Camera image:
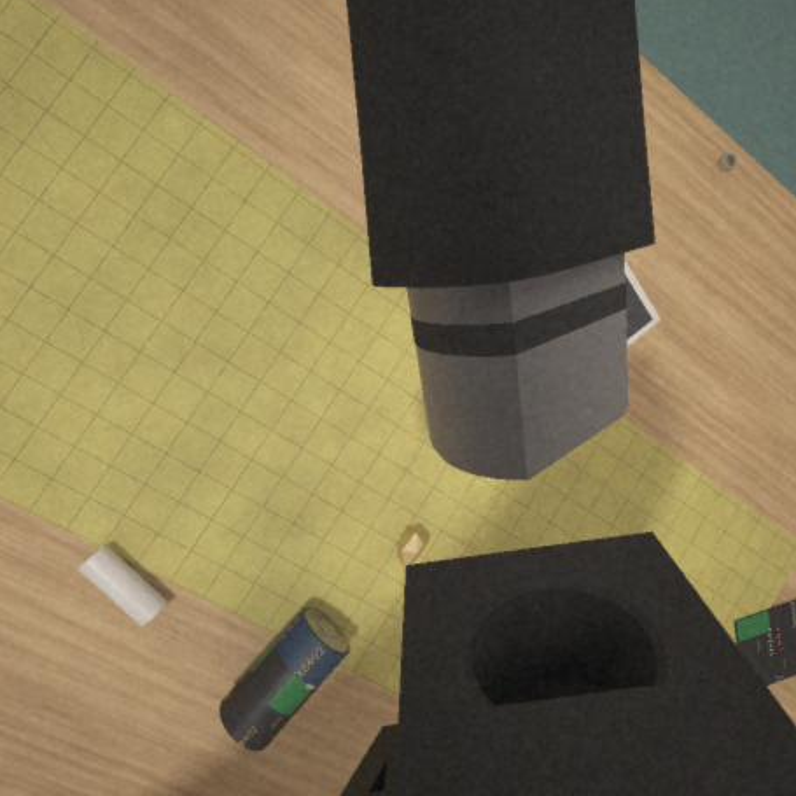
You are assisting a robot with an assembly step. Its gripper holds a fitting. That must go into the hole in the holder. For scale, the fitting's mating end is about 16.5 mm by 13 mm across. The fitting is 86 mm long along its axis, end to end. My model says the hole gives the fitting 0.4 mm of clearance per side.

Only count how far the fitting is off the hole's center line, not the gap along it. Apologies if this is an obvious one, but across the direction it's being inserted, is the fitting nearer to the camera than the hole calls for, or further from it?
nearer
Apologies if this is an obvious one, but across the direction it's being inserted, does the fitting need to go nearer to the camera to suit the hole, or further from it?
further
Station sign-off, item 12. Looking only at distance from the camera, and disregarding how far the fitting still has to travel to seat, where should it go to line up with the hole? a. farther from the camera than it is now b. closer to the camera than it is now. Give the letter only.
a
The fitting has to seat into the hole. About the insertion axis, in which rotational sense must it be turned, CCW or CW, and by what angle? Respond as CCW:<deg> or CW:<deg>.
CW:42
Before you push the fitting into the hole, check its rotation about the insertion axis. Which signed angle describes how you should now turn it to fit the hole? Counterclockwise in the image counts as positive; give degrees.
-42°
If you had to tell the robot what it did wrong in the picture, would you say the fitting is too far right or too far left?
I'd say it's too far left.
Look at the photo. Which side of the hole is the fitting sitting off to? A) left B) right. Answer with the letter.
A
